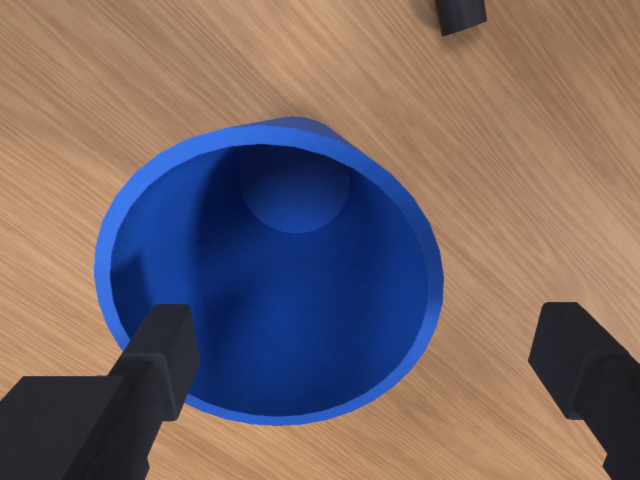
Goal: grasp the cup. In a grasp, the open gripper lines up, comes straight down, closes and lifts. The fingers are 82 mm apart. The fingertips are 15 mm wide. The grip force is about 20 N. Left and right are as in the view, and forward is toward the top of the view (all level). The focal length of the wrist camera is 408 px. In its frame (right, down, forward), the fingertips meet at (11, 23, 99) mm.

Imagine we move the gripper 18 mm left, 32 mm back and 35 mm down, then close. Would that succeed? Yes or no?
No

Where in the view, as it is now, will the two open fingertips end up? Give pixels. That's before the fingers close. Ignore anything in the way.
(183, 347) and (415, 346)

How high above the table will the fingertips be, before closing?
62 mm

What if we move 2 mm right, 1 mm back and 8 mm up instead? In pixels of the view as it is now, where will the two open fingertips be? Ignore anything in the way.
(196, 360) and (560, 359)

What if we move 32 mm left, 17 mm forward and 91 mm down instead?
(176, 169) and (366, 168)

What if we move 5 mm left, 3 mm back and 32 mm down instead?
(208, 280) and (467, 279)
